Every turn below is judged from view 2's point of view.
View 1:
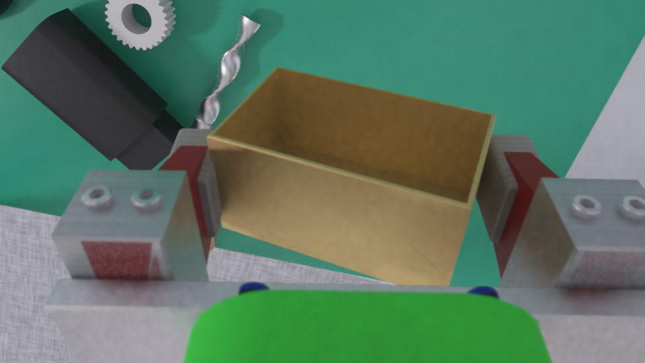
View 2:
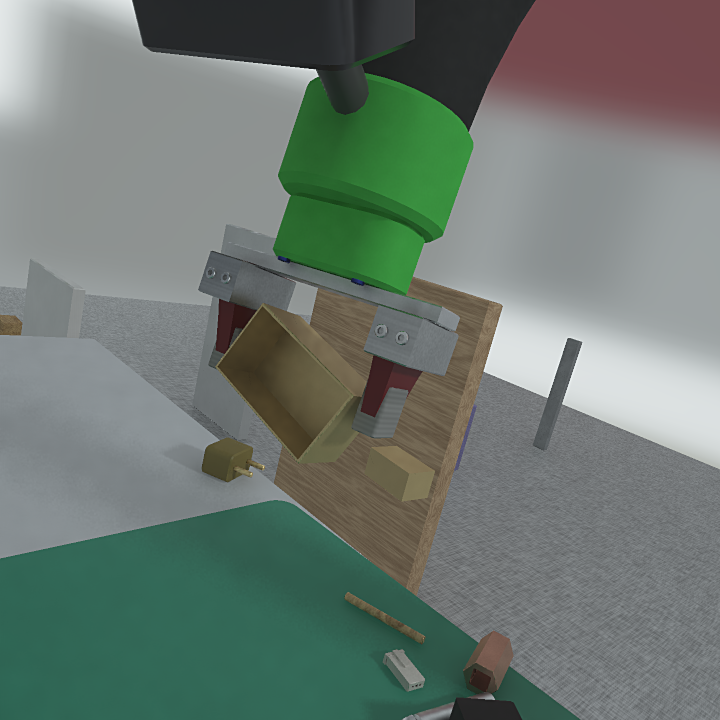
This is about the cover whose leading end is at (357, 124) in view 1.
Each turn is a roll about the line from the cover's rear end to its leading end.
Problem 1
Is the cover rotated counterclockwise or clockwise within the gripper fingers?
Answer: Clockwise
